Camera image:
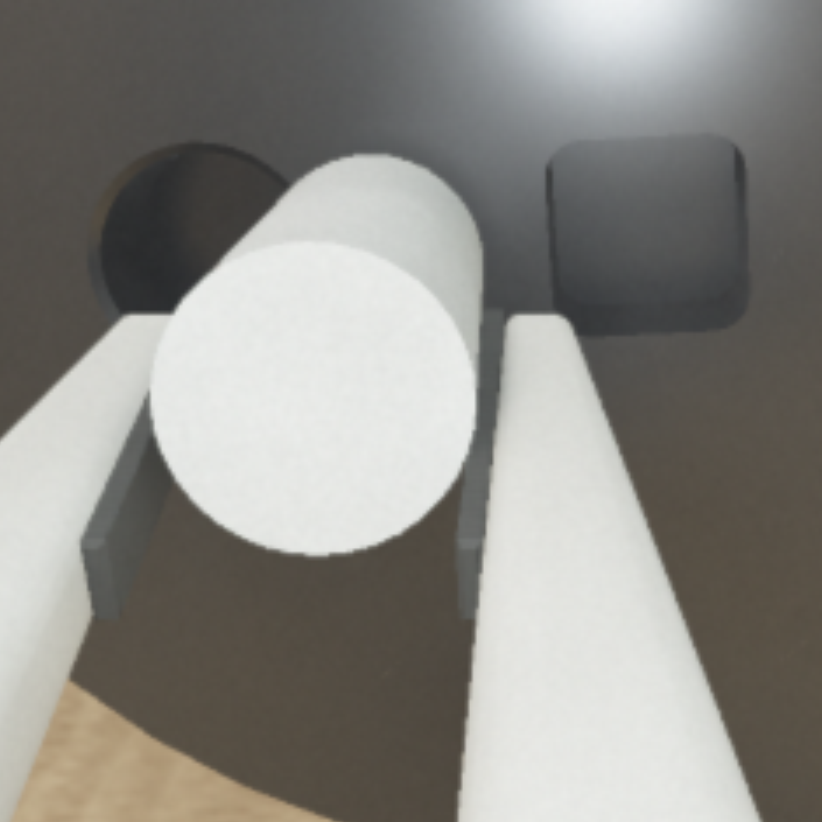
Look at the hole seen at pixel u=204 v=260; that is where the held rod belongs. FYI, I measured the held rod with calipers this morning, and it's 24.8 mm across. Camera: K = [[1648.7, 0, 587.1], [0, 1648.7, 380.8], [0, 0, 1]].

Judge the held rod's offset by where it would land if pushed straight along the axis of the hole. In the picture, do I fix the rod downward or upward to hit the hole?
Fix it downward in the picture.
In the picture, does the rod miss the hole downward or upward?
It misses upward in the picture.
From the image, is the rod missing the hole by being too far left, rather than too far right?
No
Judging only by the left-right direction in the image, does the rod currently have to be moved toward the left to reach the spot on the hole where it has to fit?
Yes
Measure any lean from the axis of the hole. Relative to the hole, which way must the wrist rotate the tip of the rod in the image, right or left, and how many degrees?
Right, 4 degrees
